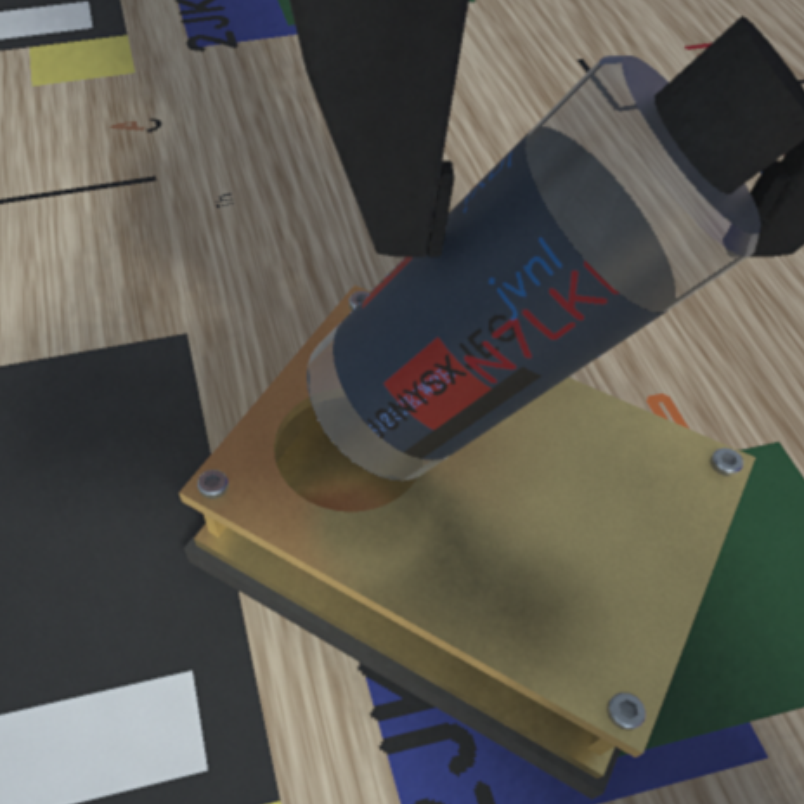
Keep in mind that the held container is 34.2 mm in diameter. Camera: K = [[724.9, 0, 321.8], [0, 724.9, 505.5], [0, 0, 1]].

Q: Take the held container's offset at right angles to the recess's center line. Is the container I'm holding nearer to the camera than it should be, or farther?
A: It's nearer than it should be.
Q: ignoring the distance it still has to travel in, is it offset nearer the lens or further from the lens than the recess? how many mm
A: nearer the lens, 3.6 mm
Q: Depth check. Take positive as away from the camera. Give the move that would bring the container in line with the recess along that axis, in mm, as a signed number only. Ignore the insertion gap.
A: +3.6
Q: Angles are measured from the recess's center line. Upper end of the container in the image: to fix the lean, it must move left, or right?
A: left
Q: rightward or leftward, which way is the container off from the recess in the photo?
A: rightward
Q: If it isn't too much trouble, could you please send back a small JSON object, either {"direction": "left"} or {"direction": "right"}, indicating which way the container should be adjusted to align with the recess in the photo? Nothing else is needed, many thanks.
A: {"direction": "left"}
